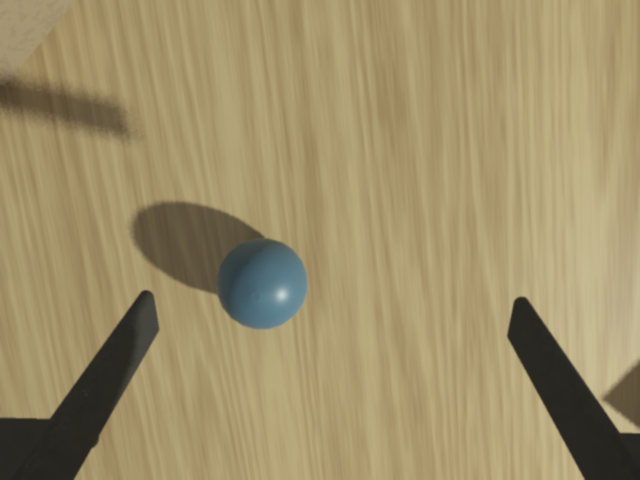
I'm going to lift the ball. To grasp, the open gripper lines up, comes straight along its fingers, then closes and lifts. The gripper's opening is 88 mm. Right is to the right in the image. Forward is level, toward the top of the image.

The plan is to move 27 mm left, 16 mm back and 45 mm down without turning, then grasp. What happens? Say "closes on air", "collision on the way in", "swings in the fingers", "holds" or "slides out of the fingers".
closes on air
